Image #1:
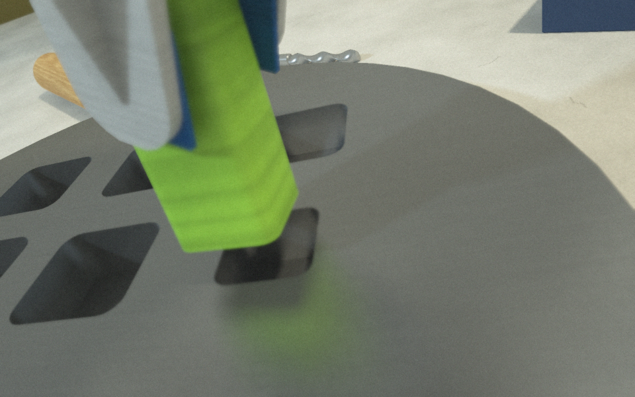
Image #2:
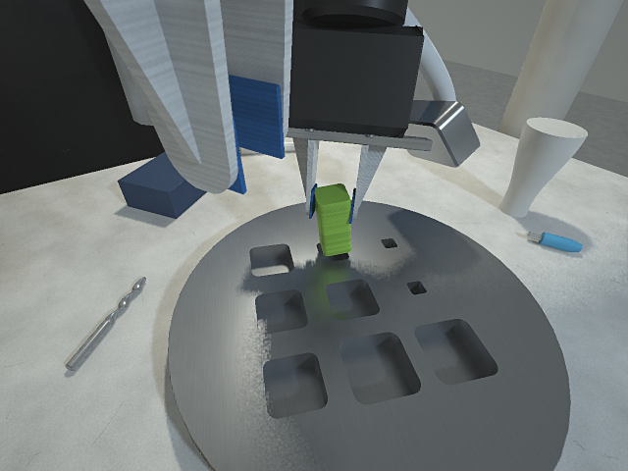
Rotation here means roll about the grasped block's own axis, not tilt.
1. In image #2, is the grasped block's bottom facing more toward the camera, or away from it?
Away

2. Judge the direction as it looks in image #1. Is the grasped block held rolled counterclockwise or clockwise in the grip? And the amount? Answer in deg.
Counterclockwise, 19°

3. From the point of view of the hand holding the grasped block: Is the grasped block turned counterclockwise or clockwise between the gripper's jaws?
Counterclockwise
